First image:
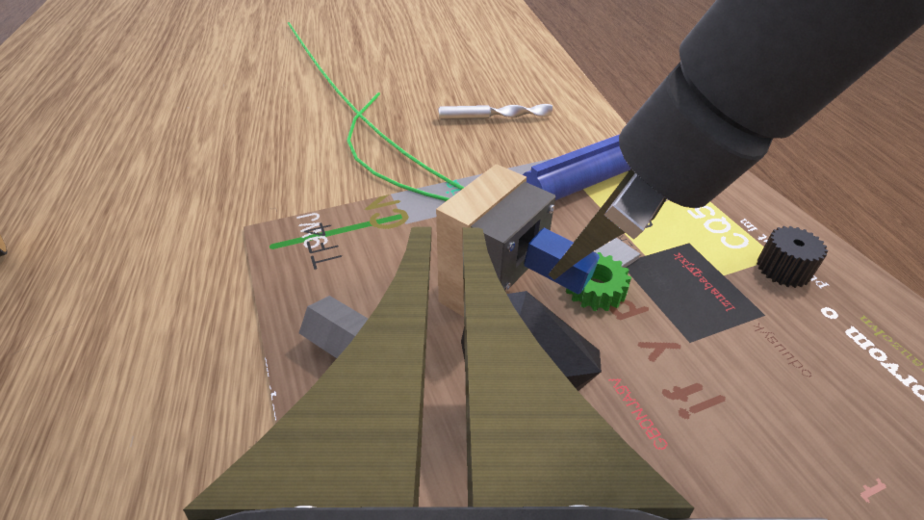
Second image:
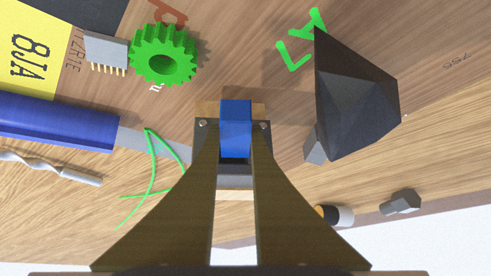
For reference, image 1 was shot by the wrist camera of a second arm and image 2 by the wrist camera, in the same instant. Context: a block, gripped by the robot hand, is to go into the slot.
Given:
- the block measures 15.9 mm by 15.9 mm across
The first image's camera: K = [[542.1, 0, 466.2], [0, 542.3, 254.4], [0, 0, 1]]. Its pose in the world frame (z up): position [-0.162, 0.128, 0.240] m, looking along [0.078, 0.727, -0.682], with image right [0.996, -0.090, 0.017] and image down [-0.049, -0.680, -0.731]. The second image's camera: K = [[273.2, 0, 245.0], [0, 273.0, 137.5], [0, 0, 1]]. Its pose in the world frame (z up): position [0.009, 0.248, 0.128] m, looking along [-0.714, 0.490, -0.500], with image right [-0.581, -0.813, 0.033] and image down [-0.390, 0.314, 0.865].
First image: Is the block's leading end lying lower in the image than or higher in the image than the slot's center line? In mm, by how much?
0 mm

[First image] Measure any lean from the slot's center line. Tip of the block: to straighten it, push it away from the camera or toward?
Away

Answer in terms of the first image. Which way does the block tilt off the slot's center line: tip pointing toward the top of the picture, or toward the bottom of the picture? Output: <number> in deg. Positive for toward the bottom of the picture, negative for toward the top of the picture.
-0.6
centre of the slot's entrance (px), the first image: (528, 243)
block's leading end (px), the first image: (532, 246)
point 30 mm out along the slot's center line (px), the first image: (578, 268)
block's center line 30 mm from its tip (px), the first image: (584, 272)
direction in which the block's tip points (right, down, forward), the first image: [-0.84, -0.45, 0.32]
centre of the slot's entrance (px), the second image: (234, 149)
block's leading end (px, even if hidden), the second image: (235, 146)
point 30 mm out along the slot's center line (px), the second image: (239, 121)
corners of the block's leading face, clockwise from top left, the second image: (223, 137), (246, 137), (247, 157), (223, 156)
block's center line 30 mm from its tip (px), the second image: (235, 113)
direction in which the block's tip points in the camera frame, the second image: [-0.04, 0.58, 0.81]
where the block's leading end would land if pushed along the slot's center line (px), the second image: (234, 149)
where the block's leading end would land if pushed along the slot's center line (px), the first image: (527, 243)
